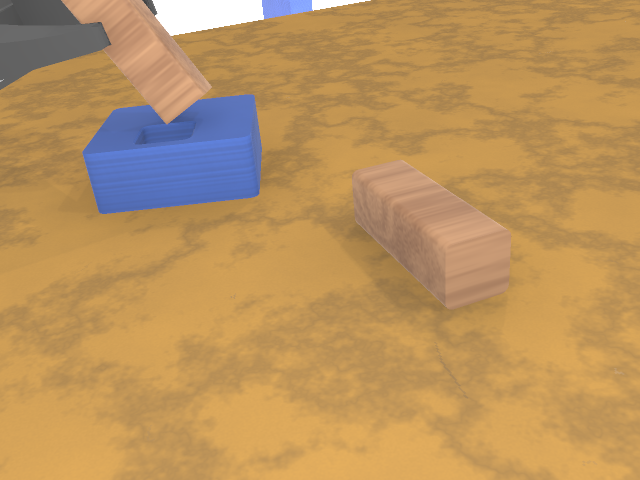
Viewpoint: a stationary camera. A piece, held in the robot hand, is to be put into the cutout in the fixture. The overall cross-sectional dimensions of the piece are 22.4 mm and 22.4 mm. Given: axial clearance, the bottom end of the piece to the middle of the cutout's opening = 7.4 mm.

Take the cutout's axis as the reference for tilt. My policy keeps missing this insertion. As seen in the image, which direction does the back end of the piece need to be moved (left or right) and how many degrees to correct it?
Right, 29.3 degrees
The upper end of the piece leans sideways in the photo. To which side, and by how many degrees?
Left, 29.3°
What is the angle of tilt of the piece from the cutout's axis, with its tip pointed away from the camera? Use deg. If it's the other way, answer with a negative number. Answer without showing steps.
-14.5
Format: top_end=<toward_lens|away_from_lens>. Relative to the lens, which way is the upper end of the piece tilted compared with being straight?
top_end=away_from_lens
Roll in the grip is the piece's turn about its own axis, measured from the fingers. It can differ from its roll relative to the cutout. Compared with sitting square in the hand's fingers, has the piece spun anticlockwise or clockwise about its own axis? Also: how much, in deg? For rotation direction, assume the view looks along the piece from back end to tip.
Anticlockwise, 31.2°
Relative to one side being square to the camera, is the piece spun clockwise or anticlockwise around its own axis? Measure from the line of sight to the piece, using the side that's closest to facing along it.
Clockwise
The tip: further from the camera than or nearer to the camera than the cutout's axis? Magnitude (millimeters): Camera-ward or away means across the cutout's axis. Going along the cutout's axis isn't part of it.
Further, 9.7 mm
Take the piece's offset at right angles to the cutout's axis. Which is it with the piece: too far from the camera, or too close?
Too far from the camera, 9.7 mm.
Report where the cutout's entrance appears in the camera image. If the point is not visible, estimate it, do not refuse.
(165, 132)
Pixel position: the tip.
(189, 105)
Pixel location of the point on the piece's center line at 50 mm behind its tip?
(112, 11)
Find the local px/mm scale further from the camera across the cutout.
0.7
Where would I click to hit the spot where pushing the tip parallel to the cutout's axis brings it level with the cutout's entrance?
(192, 121)
